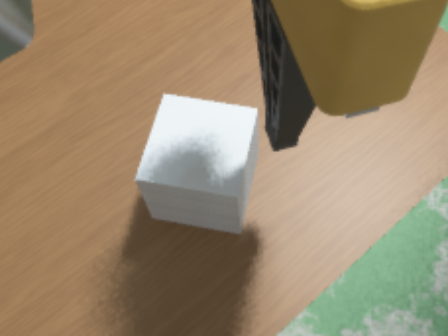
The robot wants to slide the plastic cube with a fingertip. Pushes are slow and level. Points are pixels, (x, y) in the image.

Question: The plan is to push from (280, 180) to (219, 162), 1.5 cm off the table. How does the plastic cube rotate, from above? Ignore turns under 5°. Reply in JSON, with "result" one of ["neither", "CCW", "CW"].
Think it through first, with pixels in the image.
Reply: In the image, it goes mostly left.
The center of mass is at (203, 165). Projected to the push's height, it's at (204, 173).
The push's line passes above the center of mass.
Pushing left, above the center of mass, turns it counterclockwise.
Answer: {"result": "CCW"}
